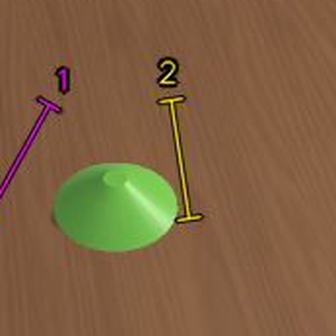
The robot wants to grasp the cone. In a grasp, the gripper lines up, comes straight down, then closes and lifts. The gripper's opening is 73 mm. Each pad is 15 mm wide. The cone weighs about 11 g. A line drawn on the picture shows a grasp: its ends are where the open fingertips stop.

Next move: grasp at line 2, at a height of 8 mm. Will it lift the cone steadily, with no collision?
No.
